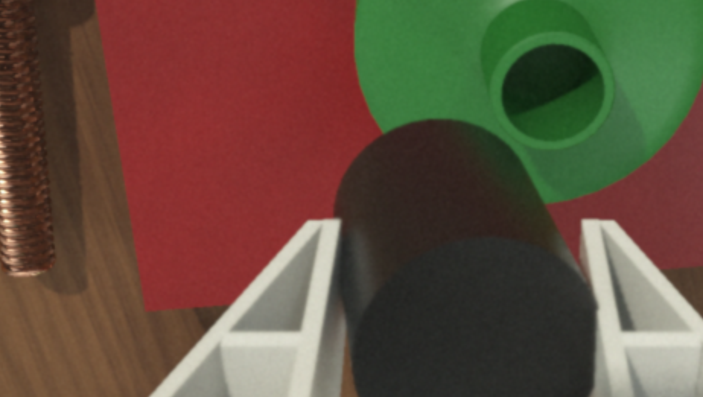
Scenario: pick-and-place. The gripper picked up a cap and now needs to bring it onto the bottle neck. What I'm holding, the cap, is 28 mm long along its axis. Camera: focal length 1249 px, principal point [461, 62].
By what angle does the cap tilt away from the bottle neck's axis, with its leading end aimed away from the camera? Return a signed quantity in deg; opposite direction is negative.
0.9
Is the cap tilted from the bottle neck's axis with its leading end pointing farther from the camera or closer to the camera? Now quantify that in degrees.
farther, 0.9°
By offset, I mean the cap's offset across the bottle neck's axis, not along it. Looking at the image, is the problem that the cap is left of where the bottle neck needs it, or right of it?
It's left of it.
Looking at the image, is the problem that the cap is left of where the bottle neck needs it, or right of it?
It's left of it.
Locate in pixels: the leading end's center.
[434, 213]
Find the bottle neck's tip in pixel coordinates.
[553, 93]
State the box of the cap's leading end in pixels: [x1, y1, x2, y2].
[332, 117, 533, 304]
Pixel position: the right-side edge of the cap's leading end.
[531, 186]
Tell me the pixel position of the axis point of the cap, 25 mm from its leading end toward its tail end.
[473, 334]
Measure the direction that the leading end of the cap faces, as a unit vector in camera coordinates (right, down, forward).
[-0.15, -0.29, 0.94]
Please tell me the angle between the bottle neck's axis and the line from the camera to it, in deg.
22.1°
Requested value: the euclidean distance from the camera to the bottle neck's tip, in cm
15.9 cm
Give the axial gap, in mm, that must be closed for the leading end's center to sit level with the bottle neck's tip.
31.6 mm
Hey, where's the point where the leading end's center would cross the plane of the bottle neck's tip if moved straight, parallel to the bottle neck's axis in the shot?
[424, 102]
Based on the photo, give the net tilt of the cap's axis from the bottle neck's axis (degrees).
5.5°
